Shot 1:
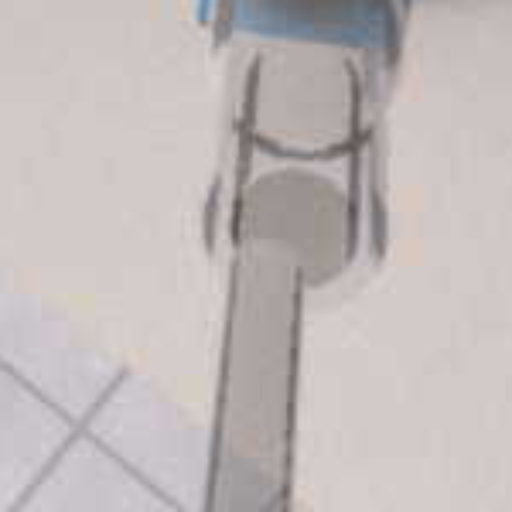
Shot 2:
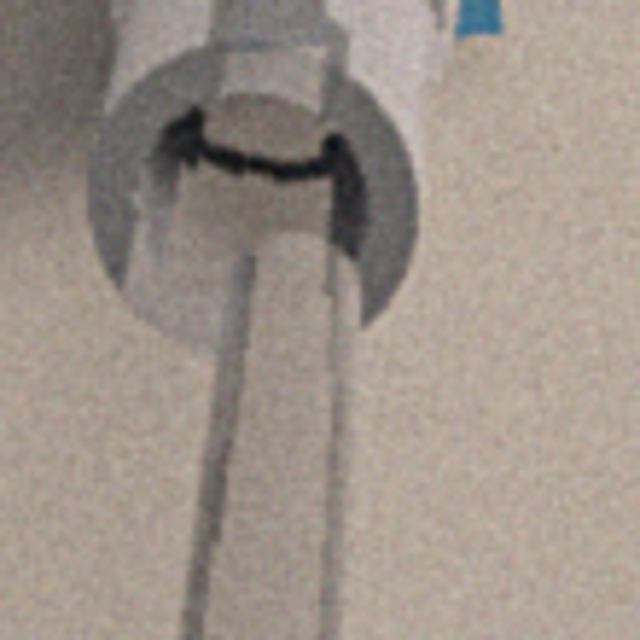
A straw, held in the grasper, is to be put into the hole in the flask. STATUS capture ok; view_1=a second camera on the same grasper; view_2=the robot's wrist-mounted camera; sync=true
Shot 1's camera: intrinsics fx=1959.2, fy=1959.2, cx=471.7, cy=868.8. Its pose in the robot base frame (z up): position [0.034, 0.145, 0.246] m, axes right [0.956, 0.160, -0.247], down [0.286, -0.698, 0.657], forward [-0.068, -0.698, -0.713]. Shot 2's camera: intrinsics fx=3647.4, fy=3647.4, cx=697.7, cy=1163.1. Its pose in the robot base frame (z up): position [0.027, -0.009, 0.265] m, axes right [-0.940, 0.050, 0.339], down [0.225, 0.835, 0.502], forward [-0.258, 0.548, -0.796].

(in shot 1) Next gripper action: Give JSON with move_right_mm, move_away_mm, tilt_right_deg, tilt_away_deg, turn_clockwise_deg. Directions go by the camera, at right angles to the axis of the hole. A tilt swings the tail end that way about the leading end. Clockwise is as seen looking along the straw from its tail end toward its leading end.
{"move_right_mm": 2.4, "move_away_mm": 1.3, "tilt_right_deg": 0, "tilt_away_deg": 0, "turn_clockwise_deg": 0}
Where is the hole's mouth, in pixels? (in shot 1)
x=295, y=230
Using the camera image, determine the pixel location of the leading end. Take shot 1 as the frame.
x=267, y=273
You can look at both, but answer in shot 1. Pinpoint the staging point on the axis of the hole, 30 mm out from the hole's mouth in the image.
x=285, y=401
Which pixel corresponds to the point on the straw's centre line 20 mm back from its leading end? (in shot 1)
x=257, y=391
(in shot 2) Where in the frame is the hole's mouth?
x=253, y=206
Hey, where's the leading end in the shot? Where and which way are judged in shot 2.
x=293, y=297
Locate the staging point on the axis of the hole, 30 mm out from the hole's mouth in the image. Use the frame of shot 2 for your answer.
x=224, y=416
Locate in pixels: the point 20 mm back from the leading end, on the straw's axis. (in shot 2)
x=279, y=446
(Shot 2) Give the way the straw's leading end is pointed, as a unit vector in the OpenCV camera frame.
[-0.06, -0.55, 0.84]
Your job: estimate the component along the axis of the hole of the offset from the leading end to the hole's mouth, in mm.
11.1
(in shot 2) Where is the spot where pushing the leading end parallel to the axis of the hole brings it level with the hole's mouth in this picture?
x=301, y=226
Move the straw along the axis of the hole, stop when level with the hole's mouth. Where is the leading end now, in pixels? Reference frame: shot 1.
x=271, y=215
